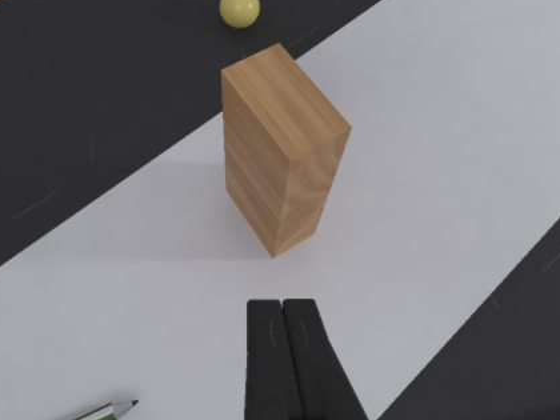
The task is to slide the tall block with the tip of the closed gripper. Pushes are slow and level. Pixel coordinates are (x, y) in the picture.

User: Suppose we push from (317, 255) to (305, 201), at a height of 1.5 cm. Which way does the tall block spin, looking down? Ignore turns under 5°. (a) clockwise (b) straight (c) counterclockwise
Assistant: c

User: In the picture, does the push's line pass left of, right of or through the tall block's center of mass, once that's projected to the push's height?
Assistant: Right of it

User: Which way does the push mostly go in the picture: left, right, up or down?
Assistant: up
